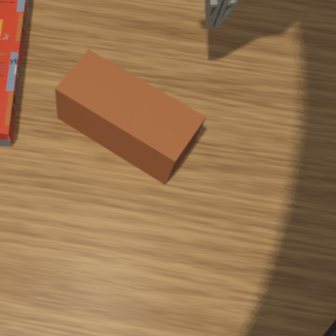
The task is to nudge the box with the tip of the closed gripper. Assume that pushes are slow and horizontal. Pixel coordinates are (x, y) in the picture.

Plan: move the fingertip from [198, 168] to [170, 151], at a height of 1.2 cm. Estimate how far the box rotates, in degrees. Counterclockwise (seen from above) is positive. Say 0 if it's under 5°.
0

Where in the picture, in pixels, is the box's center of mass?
[127, 117]
